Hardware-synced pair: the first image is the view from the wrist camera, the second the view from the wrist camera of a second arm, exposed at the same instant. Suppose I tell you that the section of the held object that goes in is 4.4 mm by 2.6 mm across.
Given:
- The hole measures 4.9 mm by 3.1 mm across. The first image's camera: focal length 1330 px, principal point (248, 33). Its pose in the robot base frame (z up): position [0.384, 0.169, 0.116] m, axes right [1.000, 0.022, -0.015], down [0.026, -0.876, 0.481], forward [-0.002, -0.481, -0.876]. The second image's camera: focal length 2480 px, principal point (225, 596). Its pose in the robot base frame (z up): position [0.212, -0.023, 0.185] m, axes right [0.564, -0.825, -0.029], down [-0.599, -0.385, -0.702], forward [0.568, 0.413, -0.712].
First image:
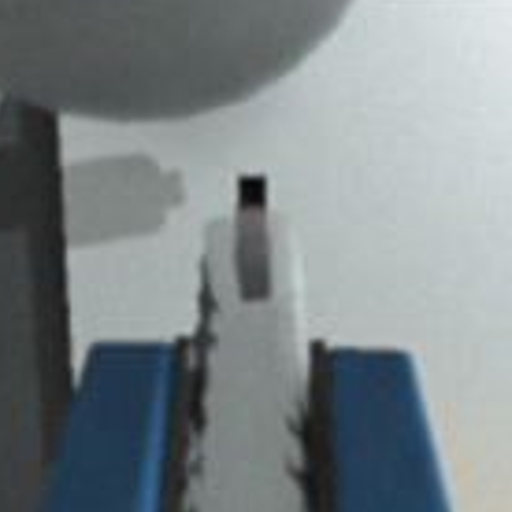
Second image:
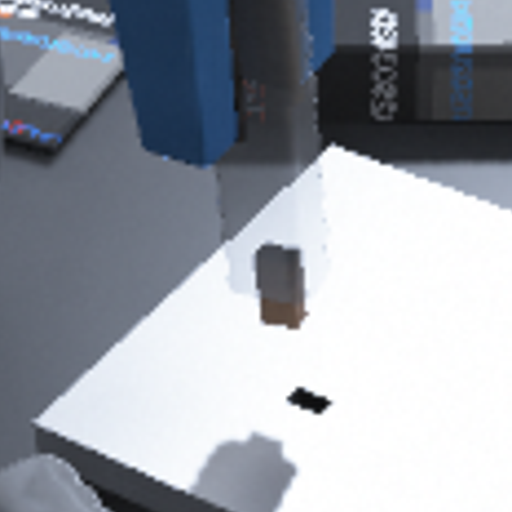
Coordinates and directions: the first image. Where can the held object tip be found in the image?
(254, 226)
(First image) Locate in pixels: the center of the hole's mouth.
(252, 194)
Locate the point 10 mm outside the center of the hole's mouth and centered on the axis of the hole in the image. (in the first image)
(250, 256)
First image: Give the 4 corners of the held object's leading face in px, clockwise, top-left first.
(236, 207), (264, 204), (271, 244), (243, 247)
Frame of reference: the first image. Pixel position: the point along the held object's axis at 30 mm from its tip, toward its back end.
(248, 444)
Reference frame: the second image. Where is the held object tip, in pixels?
(284, 320)
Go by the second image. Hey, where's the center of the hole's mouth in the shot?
(309, 401)
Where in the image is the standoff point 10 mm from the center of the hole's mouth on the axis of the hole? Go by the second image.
(309, 329)
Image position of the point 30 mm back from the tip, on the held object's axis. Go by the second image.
(258, 75)
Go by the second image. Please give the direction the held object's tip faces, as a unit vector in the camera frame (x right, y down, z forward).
[0.10, 0.73, 0.68]
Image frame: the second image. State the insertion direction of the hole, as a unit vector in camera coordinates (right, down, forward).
[0.03, 0.70, 0.71]
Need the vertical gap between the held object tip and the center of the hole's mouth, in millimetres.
9.7 mm
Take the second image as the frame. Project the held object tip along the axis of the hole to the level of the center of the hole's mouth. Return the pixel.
(285, 389)
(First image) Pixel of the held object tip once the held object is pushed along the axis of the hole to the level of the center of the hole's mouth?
(255, 167)
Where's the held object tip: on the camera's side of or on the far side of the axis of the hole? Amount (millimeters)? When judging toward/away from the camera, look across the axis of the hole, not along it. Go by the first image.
Camera's side, 3.3 mm
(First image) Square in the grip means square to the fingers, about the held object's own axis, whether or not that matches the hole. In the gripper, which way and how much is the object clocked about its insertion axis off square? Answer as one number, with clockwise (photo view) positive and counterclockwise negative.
-9.7°
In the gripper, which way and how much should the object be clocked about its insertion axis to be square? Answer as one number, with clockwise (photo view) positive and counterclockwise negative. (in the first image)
9.7°
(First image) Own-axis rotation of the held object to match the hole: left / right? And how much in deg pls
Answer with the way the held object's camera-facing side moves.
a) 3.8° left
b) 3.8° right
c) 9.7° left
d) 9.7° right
d
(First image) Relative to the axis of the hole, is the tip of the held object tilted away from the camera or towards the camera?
Away
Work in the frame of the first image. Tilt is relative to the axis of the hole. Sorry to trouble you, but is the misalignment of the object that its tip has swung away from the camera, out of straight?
Yes
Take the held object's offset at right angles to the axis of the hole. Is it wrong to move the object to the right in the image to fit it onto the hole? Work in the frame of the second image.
No
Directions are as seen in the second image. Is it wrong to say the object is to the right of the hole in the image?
Yes
